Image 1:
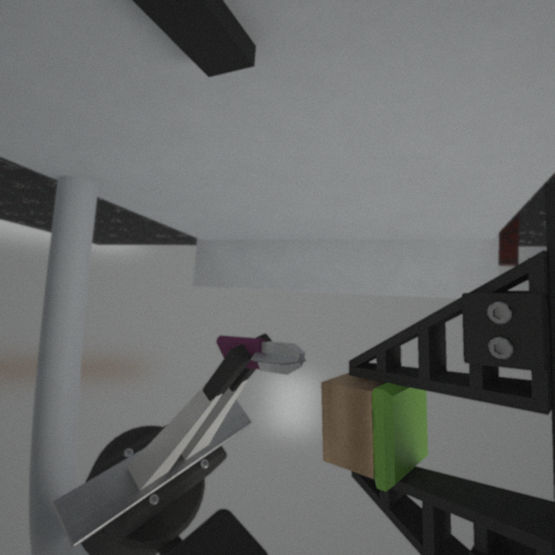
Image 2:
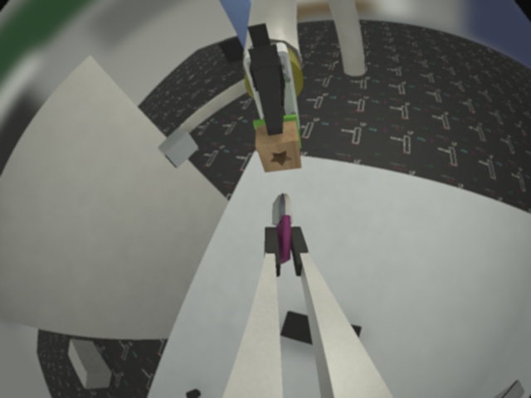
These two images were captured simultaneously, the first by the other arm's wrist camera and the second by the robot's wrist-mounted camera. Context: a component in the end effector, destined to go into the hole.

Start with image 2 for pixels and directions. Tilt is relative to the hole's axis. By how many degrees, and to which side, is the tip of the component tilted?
2° to the right
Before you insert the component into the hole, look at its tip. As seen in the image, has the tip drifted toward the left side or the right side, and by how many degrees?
The right side, 2 degrees
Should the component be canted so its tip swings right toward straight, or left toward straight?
Left
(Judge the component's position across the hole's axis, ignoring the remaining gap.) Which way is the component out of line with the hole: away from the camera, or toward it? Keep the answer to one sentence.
It is out of line away from the camera.
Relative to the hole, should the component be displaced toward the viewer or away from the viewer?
Toward the viewer
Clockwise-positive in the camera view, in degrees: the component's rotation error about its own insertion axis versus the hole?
28°
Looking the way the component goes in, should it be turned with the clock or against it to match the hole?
Against it
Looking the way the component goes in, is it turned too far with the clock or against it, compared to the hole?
With it
